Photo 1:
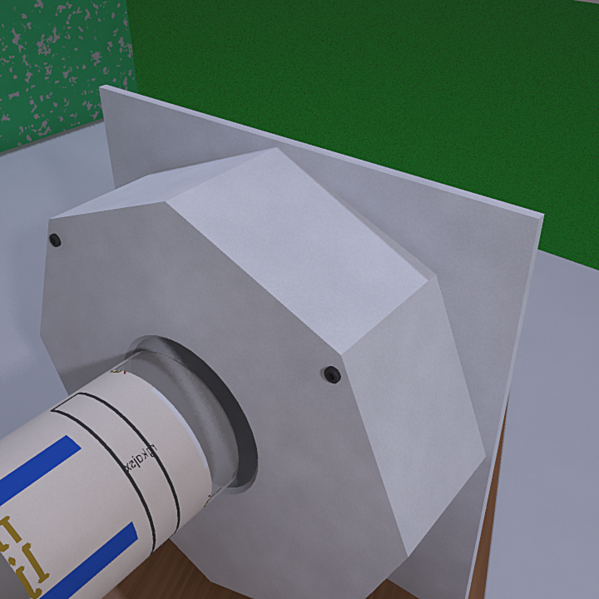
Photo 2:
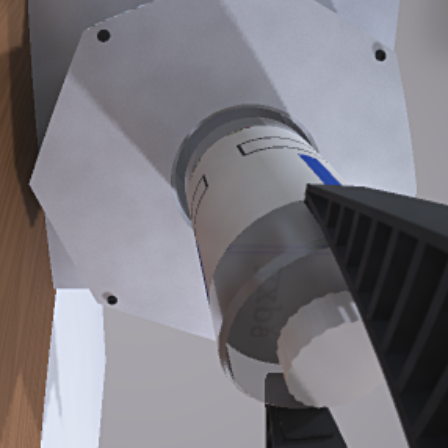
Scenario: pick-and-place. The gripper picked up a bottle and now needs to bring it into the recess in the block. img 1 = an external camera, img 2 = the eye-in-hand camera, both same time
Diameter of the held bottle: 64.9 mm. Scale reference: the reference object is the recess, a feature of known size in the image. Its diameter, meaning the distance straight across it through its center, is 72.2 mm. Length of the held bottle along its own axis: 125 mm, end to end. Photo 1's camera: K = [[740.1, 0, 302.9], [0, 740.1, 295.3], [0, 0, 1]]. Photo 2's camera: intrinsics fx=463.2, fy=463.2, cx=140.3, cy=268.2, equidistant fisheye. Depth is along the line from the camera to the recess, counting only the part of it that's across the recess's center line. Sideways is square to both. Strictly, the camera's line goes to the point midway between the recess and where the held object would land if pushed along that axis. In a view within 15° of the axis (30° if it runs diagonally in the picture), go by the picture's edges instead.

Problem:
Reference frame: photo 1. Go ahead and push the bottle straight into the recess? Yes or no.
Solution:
Yes. It's lined up and straight, so slide it straight in.

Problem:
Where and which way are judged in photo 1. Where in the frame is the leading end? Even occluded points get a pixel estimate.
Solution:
(182, 418)

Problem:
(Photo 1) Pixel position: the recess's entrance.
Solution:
(187, 417)

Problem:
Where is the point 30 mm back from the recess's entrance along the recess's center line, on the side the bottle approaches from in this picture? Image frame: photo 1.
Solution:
(131, 460)

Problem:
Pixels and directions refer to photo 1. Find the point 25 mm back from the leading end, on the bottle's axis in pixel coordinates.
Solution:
(135, 454)

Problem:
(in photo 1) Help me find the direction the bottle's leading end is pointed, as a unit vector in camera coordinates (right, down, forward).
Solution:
[0.61, -0.44, 0.66]

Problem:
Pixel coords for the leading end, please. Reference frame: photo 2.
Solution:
(251, 180)

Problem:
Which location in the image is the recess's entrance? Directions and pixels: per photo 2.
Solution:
(248, 180)

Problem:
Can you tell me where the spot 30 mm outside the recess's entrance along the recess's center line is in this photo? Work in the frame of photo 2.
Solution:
(262, 206)

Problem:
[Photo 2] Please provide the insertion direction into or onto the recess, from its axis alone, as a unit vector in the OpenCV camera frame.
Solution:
[0.00, -0.55, 0.84]

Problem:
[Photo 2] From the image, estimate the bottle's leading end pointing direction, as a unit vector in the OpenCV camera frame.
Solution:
[0.00, -0.55, 0.84]

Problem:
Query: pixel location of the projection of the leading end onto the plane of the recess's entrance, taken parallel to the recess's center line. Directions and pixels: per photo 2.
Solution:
(250, 179)

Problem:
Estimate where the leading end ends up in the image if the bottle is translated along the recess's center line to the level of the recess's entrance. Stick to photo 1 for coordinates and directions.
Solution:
(186, 415)
